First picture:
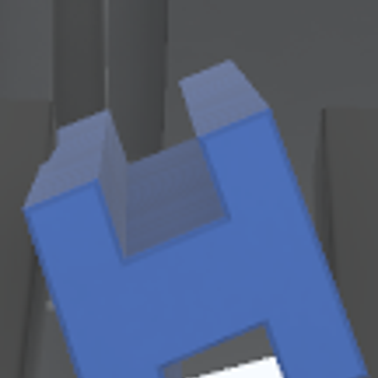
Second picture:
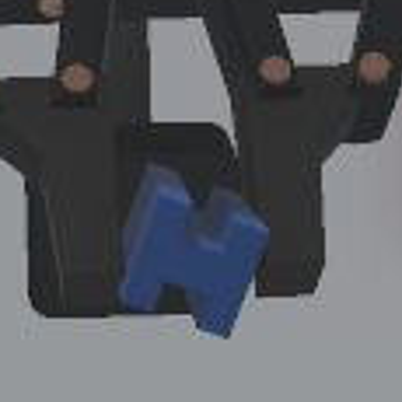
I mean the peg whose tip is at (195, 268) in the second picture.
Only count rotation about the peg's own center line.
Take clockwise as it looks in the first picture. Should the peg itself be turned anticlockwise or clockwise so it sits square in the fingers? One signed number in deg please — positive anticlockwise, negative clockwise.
-22

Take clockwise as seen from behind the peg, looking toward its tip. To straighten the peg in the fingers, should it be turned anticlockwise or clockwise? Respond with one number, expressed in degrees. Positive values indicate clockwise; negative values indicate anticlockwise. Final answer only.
+22

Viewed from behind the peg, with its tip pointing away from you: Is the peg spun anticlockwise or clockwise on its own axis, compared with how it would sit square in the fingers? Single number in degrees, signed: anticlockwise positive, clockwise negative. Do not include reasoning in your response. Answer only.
+22

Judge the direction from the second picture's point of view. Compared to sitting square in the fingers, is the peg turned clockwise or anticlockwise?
clockwise
